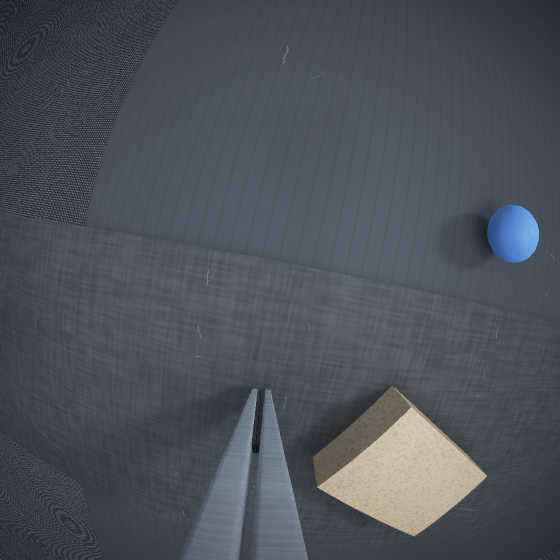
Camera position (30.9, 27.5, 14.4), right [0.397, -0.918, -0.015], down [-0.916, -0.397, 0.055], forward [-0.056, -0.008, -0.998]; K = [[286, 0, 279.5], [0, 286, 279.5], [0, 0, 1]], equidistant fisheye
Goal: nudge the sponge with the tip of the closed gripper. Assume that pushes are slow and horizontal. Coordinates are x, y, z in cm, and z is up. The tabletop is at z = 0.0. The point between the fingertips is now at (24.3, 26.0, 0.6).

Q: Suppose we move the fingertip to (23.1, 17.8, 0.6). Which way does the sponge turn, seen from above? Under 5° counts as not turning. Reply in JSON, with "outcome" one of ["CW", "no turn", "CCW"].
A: {"outcome": "no turn"}
